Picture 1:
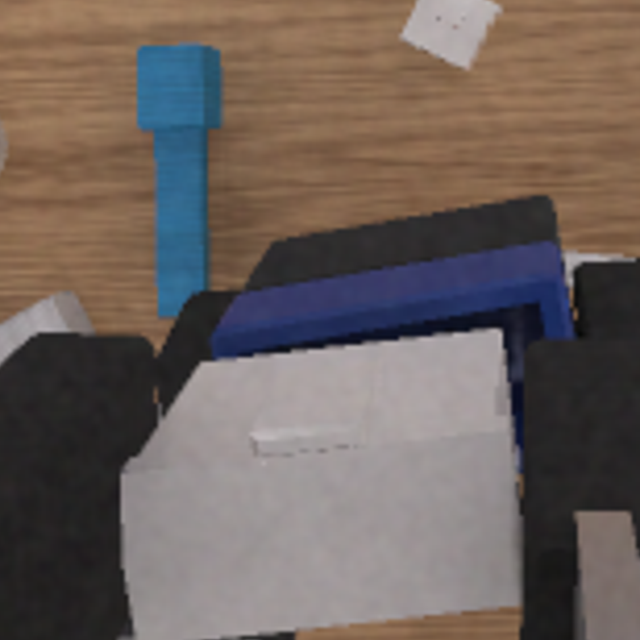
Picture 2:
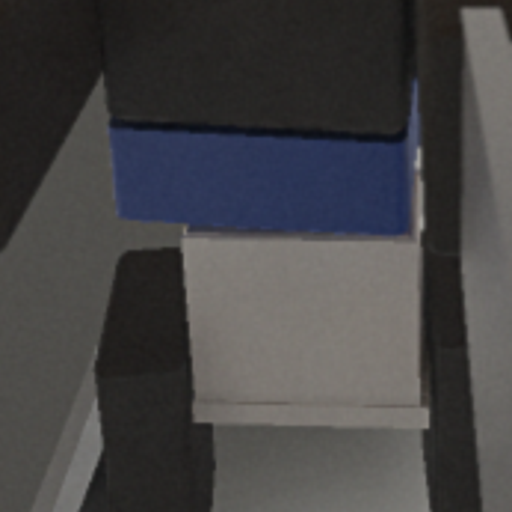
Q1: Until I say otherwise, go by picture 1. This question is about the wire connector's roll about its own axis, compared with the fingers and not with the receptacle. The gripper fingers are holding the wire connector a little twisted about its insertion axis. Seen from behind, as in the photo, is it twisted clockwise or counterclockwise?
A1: Counterclockwise
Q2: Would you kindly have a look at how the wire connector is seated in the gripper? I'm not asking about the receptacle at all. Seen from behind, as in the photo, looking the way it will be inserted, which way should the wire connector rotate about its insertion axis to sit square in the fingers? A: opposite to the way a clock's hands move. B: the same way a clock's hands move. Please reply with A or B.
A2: B
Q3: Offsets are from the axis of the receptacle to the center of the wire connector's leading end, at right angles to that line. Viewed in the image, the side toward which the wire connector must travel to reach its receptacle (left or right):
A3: Right
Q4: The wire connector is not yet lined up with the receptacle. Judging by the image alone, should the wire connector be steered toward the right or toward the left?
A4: Toward the right
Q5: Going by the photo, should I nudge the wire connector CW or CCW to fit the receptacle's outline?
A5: Nudge it 3° CCW.
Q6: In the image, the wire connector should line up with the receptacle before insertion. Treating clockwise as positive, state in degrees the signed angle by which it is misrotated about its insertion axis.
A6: +3°
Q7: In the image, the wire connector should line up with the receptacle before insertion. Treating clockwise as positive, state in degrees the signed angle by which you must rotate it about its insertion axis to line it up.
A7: -3°
